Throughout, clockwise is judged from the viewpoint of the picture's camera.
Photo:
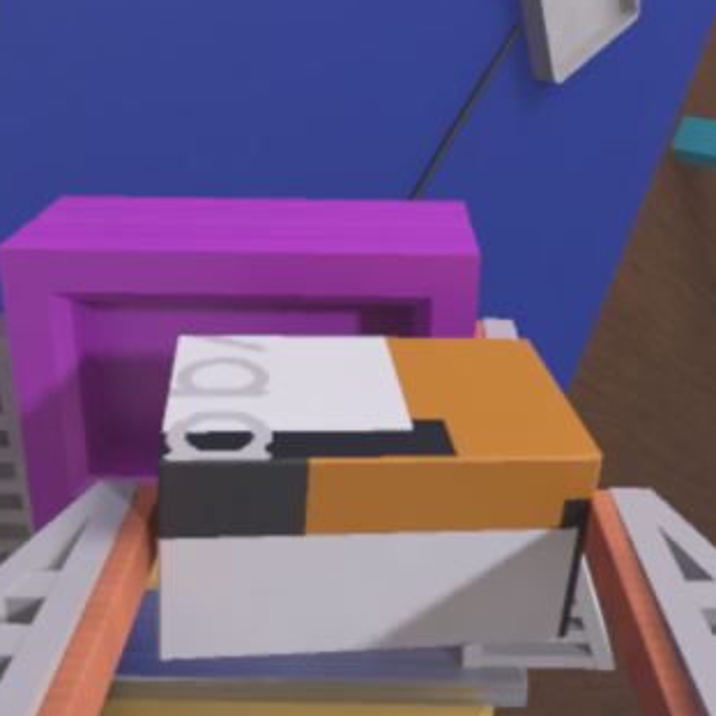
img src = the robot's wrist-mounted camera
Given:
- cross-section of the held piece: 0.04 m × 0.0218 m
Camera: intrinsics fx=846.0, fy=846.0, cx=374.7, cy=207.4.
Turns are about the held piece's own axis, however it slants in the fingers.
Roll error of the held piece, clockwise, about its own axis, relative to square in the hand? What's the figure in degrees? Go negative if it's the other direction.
4
